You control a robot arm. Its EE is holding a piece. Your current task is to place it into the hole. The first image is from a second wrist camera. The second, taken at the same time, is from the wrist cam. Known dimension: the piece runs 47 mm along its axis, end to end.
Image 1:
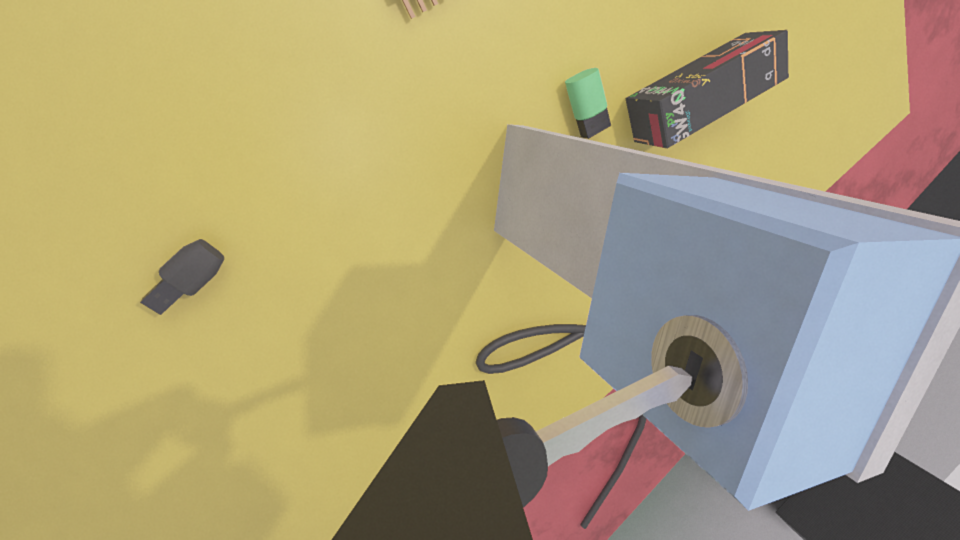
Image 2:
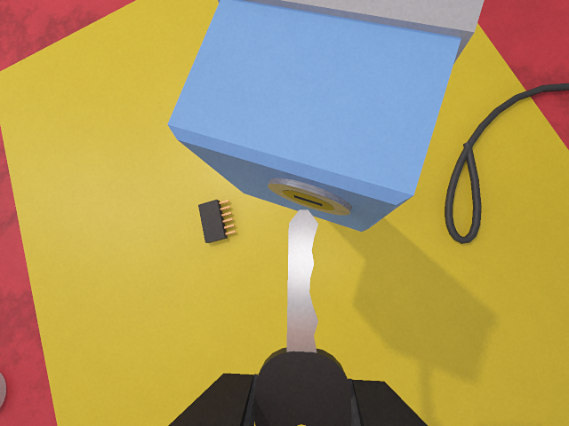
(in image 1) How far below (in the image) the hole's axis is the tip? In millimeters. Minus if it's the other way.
+0.8
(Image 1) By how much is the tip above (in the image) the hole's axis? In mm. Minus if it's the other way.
-0.8
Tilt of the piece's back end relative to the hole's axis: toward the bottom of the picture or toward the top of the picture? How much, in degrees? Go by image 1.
14 degrees down
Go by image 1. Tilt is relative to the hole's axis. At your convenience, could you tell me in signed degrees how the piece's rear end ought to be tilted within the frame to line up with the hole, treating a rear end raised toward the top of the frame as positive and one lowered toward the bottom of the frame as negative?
+14°
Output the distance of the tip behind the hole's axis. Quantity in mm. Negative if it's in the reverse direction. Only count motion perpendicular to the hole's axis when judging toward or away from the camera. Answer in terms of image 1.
-0.9
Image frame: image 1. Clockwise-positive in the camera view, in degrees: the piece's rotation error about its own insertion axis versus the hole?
5°
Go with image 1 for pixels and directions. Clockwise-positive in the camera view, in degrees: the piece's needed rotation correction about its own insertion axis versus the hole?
-5°
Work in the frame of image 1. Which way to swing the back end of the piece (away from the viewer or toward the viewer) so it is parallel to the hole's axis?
Toward
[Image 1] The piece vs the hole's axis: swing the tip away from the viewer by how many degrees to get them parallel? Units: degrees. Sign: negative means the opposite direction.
+13
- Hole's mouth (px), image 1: [692, 370]
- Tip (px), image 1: [686, 376]
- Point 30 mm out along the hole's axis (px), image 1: [546, 396]
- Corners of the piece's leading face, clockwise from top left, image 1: [681, 368], [691, 376], [690, 384], [680, 376]
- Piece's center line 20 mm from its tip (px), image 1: [588, 426]
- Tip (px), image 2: [303, 210]
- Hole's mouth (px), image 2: [308, 200]
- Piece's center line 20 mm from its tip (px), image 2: [303, 305]
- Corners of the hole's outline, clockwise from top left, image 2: [293, 194], [322, 203], [322, 206], [294, 197]
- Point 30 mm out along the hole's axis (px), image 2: [262, 331]
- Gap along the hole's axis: 2.7 mm
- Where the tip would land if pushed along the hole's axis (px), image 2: [307, 199]
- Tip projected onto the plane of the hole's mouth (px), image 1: [697, 374]
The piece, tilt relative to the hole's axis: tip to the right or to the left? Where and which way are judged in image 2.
Left
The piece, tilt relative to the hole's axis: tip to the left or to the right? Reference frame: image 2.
Left
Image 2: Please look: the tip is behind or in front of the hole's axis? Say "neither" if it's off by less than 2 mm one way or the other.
neither
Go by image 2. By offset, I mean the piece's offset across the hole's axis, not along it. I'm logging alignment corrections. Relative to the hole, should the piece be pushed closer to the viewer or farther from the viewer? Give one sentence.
It should be pushed farther from the viewer.
